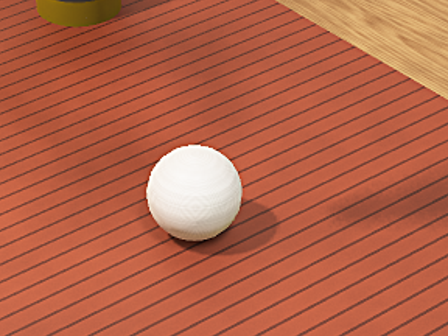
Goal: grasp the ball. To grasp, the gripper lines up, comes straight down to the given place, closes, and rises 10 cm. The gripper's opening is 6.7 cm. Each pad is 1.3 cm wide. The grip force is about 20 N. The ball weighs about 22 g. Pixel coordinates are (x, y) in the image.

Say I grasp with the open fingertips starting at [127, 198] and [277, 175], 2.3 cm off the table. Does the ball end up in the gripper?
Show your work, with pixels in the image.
Way in: clear.
The fingers overlap it by 1.8 cm from their tips.
Width at the pads: 4.0 cm
Once gripped, the pads press on it about 10° from head-on.
Weight: about 22 g
Center of mass: [194, 193], 0.1 cm horizontally from the middle of where it's gripped
The pads can hold that.
Answer: Yes
